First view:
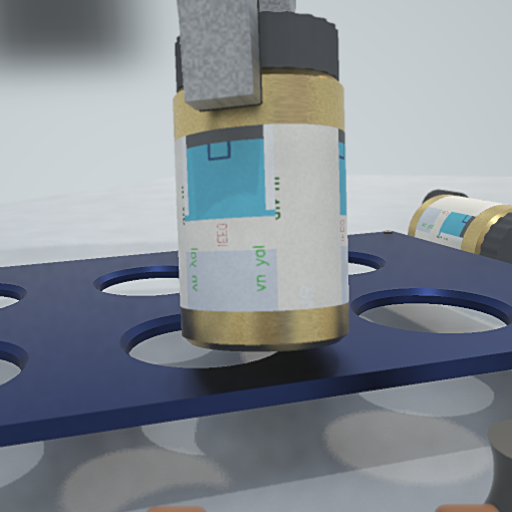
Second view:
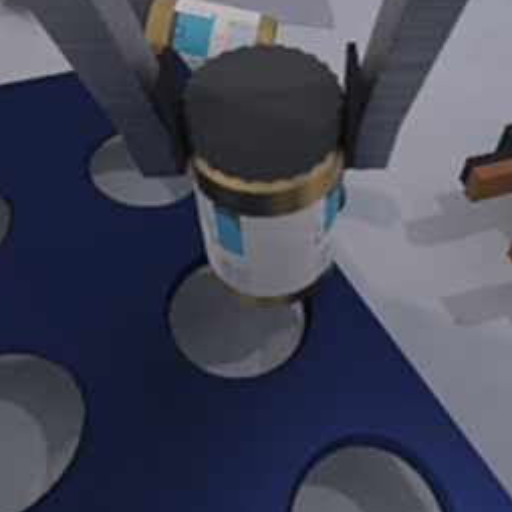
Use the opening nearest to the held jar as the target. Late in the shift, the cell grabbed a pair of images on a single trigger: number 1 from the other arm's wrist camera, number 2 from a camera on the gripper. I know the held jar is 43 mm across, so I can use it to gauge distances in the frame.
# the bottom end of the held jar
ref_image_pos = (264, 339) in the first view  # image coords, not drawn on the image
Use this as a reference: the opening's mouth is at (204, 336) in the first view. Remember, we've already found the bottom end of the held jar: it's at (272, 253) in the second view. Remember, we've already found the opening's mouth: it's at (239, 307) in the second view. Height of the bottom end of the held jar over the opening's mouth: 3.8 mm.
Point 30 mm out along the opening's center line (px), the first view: (199, 232)
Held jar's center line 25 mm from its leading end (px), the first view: (261, 243)
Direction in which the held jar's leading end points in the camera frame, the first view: [0.04, 1.00, 0.07]
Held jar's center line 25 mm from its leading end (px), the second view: (270, 211)
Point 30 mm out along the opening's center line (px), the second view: (252, 254)
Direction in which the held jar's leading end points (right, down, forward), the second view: [-0.05, 0.70, 0.71]
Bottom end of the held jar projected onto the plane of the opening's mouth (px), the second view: (270, 260)
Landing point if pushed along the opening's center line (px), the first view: (264, 352)

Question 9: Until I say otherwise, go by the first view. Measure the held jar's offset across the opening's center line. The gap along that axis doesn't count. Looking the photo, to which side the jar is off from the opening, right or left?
Right

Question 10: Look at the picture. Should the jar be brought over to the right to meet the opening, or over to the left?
left

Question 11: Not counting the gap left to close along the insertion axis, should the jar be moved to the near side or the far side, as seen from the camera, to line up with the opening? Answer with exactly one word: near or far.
far

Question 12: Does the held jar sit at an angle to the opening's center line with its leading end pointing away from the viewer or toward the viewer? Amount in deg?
Toward, 10.9°

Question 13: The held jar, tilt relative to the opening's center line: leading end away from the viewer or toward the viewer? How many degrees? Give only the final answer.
Toward, 10.9°
